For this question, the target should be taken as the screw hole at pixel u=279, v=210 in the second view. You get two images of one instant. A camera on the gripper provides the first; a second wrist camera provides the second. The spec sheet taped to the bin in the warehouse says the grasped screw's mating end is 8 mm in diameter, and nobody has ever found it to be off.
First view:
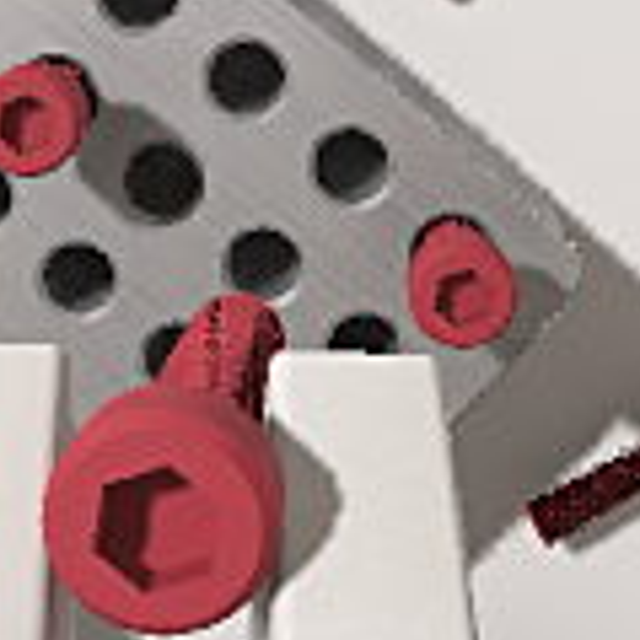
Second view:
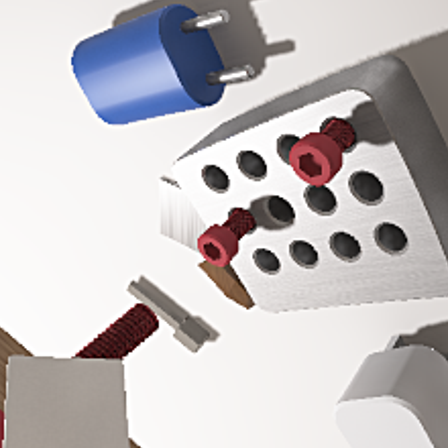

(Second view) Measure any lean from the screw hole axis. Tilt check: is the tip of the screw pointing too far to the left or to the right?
right
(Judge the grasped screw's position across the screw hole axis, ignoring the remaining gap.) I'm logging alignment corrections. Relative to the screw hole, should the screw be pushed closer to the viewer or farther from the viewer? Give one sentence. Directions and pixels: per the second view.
It should be pushed farther from the viewer.
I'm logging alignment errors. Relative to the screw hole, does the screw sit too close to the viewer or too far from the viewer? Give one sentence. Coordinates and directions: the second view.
It sits too close to the viewer.
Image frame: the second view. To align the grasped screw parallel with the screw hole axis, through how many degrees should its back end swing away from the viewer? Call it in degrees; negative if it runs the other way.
-3
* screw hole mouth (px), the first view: (160, 182)
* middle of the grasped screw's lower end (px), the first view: (236, 340)
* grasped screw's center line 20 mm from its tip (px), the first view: (211, 400)
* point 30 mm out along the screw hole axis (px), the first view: (128, 242)
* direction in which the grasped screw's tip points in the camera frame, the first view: [0.13, -0.31, 0.94]
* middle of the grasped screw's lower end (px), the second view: (147, 316)
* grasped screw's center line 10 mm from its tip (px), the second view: (117, 341)
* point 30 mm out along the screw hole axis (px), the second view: (230, 263)
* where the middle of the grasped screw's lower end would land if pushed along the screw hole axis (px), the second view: (284, 175)
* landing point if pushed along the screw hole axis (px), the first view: (272, 167)
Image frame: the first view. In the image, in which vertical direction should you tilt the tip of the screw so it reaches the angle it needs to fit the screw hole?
Up
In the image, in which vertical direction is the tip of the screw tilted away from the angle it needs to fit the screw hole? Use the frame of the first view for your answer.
Down
